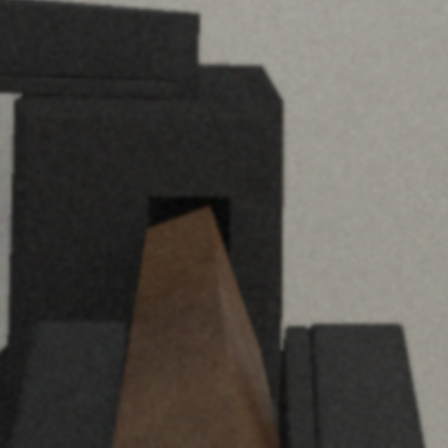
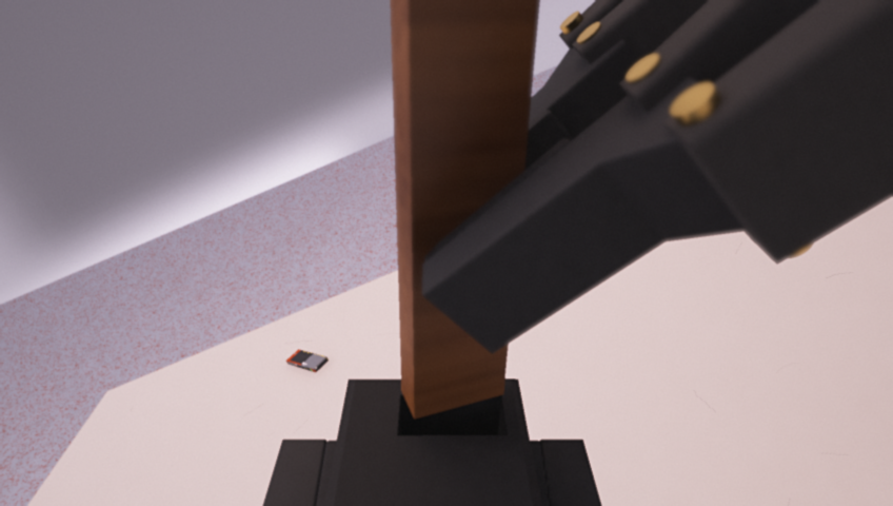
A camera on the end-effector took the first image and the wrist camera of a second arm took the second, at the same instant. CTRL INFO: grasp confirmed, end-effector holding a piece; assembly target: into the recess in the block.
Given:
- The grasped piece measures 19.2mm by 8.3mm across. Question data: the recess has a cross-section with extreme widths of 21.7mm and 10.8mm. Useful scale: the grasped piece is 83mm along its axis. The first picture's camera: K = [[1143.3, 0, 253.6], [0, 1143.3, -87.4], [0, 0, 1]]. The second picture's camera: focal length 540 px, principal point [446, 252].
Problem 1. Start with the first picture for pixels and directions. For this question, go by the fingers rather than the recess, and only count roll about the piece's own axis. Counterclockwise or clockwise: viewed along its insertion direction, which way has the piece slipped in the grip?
It has slipped counterclockwise in the grip.

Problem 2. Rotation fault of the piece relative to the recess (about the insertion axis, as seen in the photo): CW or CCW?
CCW

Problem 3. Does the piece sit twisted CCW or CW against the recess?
It sits twisted 20° CCW.

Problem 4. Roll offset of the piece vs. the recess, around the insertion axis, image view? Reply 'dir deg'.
ccw 20

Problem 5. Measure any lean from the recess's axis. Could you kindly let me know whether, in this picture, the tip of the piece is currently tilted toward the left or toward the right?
The tip is tilted toward the left.

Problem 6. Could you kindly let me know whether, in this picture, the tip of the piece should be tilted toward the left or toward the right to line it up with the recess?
The tip should be tilted toward the right.

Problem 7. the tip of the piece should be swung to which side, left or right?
right

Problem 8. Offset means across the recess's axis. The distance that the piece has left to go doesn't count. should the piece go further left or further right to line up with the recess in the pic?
further left

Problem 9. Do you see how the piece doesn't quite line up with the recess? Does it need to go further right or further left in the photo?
It needs to go further left.
